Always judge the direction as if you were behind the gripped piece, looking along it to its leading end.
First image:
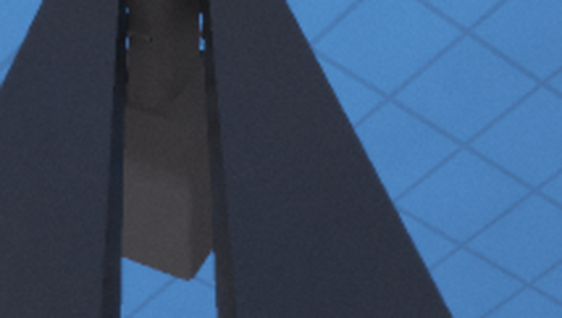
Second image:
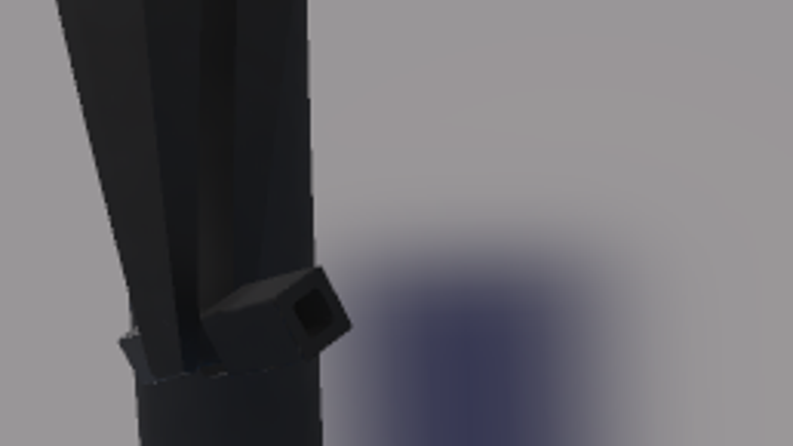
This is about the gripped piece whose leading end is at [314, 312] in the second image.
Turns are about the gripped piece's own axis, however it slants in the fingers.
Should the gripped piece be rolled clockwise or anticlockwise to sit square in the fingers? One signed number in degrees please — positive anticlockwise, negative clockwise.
28.6
